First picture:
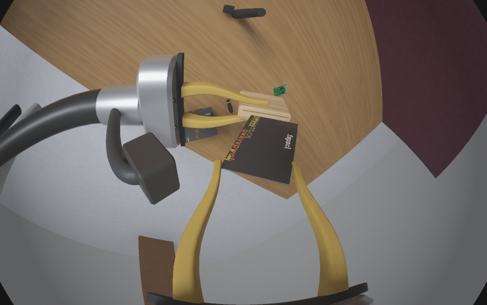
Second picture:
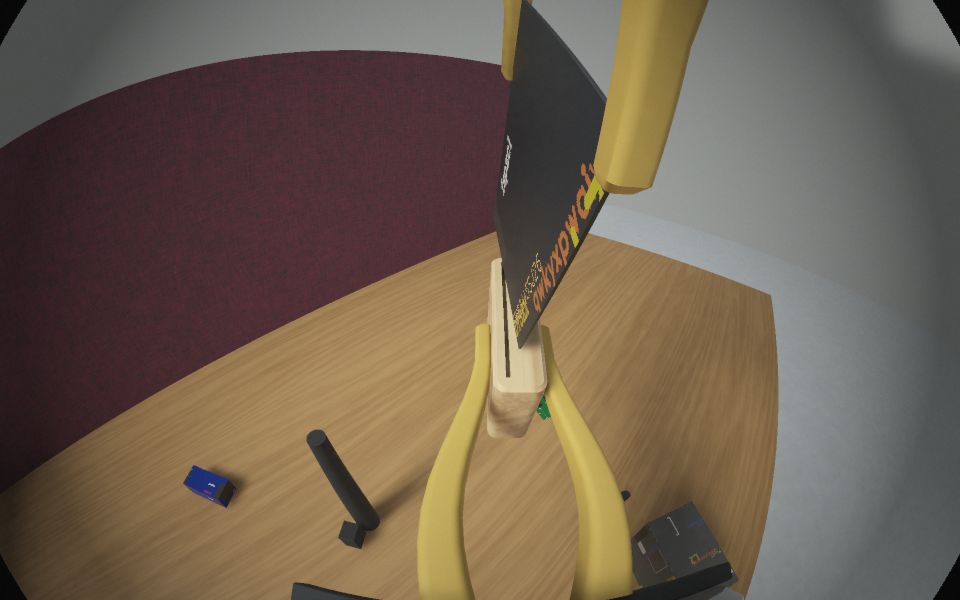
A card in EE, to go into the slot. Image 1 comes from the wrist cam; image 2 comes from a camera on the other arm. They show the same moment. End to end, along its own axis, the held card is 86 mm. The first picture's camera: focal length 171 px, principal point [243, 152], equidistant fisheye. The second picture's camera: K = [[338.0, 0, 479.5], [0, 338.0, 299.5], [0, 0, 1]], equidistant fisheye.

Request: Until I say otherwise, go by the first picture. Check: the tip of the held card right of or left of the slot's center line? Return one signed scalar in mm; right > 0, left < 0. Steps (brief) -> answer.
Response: Tip at [274, 119], slot at [266, 113]
Gap along the axis ≈ 9.6 mm
Pushed straight in, it lands at [273, 115]
Its miss has a component of 6.3 px right
Scale that way ≈ 0.86 px/mm
Offset = 6.3 / 0.86 = 7.3 mm
Answer: 7.3
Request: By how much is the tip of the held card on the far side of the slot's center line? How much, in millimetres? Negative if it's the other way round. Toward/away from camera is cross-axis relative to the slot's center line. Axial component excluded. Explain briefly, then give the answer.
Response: The first picture: tip at [274, 119], slot at [266, 113]
The second picture: tip at [506, 277], slot at [505, 311]
Let g be the gap along the axis, d the offset away from the first picture's camera, and s the offset to the right in the first picture
s ≈ 7.3 mm
In the first picture it looks 7.7 mm out along the axis: 0.52 g + 0.85 d - 0.03 s = 7.7
In the second picture it looks -1.2 mm across the axis (right is positive): 0.83 d - 0.56 s = -1.2
Solving: g = 9.5 mm, d = 3.5 mm
Answer: 3.5
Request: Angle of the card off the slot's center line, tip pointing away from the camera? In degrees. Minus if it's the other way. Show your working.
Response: Tip at [274, 119]
50 mm back along its center line: [264, 146]
If it were straight, that would be at [281, 149]
The difference has a component of 4.7 px towards the camera
At about 0.82 px/mm, that's 4.7 / 0.82 = 5.7 mm
Its rear end leans asin(5.7 / 50) = 7° that way, so its tip points away from the camera
Answer: 7
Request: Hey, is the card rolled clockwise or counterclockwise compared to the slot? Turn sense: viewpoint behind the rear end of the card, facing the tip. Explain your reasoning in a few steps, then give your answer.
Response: Across its tip, its midline runs from [252, 115] to [296, 124]
Matched to the slot, that would run from [252, 112] to [295, 127]
So it's rolled about 9° counterclockwise
Answer: counterclockwise
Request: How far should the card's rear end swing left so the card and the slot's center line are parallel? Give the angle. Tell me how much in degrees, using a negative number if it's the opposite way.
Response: -17
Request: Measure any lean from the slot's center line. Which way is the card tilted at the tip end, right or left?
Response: Right
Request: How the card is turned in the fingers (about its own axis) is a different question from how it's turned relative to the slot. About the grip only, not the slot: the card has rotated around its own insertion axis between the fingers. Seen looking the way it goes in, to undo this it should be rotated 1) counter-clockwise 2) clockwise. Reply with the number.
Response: 2
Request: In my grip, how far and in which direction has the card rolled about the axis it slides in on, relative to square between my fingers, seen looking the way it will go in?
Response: 2° counterclockwise
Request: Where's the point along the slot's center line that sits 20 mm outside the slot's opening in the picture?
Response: [268, 123]
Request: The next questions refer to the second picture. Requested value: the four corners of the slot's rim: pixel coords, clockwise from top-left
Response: [501, 263], [504, 263], [510, 374], [505, 374]
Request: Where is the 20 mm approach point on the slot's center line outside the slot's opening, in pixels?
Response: [510, 271]
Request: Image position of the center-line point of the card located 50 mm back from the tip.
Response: [530, 180]
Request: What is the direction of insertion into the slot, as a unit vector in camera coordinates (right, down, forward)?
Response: [-0.03, 0.67, 0.74]
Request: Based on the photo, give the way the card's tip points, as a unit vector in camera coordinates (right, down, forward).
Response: [-0.05, 0.40, 0.92]
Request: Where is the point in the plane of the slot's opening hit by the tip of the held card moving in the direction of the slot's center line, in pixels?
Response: [504, 295]
